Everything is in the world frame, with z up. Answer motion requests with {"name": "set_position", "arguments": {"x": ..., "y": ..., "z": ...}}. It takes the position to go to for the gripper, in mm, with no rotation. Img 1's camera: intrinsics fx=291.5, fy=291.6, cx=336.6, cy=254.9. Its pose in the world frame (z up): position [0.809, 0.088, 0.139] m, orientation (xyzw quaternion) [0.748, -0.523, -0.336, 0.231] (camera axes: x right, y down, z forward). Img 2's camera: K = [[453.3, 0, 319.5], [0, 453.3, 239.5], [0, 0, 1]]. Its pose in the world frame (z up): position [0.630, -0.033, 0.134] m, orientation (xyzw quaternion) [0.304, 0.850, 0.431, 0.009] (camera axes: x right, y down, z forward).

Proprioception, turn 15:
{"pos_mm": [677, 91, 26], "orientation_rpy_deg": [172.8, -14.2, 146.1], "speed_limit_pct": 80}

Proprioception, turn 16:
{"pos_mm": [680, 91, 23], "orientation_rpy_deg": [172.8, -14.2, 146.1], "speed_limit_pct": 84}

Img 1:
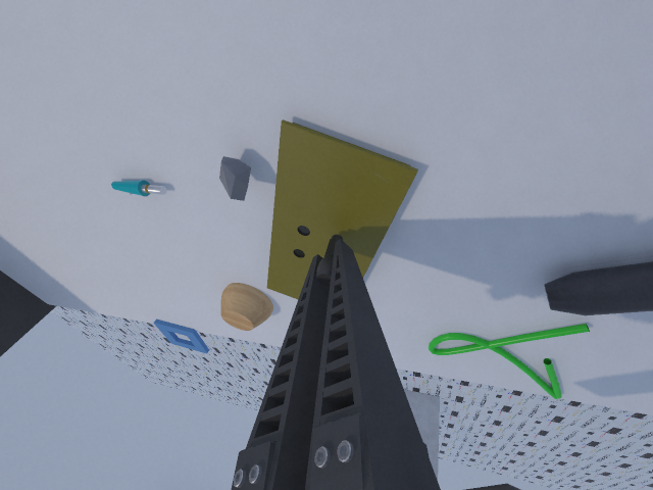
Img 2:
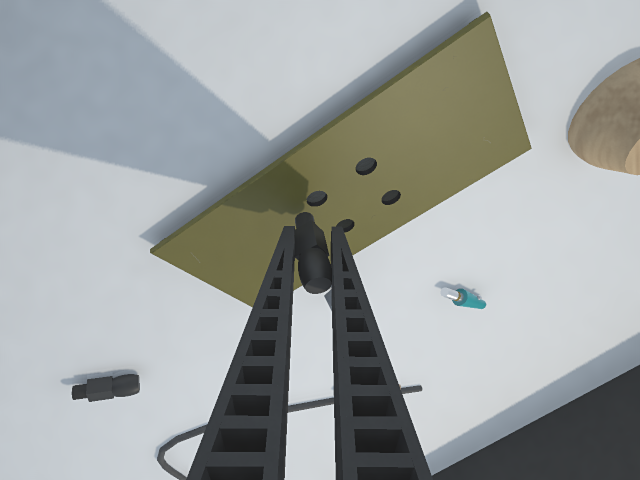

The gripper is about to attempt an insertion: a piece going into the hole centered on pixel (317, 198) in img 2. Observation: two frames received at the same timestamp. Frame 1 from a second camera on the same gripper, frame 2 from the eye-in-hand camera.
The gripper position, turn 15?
[677, 91, 26]
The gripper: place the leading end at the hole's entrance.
{"name": "set_position", "arguments": {"x": 672, "y": 90, "z": 18}}
